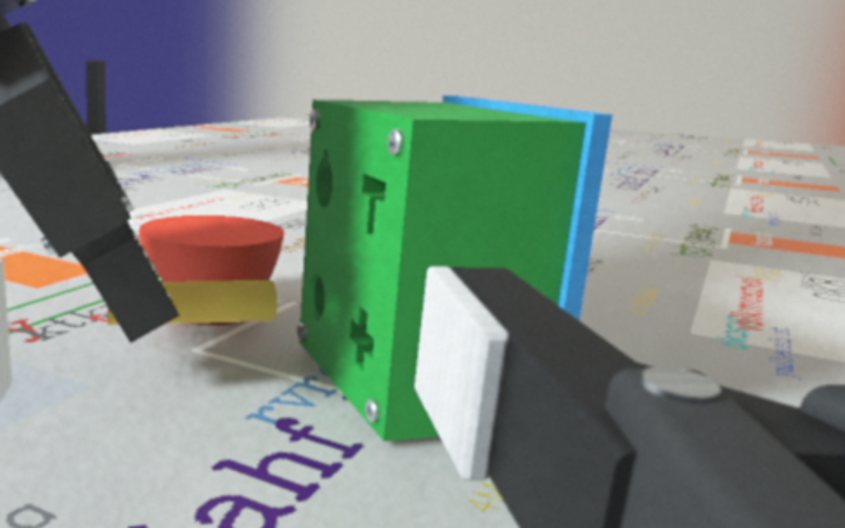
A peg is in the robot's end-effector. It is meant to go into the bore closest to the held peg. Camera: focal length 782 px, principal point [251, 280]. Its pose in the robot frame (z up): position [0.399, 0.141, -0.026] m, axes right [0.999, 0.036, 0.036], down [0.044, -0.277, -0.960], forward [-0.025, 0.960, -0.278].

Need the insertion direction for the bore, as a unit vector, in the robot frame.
[0.96, 0.28, 0.00]
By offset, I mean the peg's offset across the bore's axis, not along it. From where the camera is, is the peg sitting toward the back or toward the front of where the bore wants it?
front
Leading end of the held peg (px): [272, 300]
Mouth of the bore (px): [316, 296]
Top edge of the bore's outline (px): [316, 277]
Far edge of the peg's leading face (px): [268, 300]
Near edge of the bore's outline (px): [323, 296]
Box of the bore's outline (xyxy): [310, 277, 323, 316]
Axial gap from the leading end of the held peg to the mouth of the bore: 14.5 mm
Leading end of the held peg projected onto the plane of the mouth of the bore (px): [321, 298]
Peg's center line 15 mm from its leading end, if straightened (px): [221, 302]
